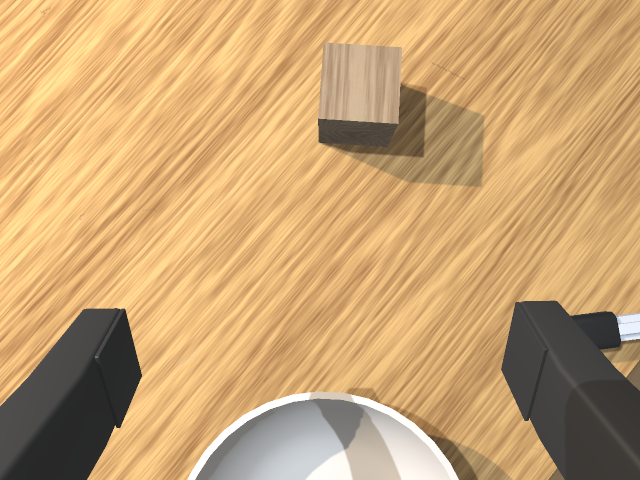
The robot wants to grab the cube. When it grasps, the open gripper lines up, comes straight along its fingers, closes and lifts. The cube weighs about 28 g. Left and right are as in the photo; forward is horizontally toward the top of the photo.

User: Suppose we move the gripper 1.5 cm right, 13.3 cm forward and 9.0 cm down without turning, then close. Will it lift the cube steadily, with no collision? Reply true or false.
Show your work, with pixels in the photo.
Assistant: Open fingertips: (257, 13) and (454, 10)
Their height above the table: 4.8 cm
Way in: clear.
Between the pads: nothing. They close 1.0 cm to the side of it.
Answer: false

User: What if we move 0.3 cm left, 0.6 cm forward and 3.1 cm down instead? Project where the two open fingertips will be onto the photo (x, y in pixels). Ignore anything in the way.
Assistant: (164, 313) and (458, 308)

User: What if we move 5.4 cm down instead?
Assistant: (193, 327) and (448, 322)

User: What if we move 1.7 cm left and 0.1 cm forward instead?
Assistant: (61, 340) and (434, 334)

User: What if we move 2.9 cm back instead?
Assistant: (129, 474) and (512, 467)

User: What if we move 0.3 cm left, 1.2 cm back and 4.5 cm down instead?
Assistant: (174, 368) and (445, 363)

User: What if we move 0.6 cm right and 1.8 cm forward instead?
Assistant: (164, 265) and (531, 259)

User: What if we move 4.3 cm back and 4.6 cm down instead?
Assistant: (183, 468) and (458, 463)
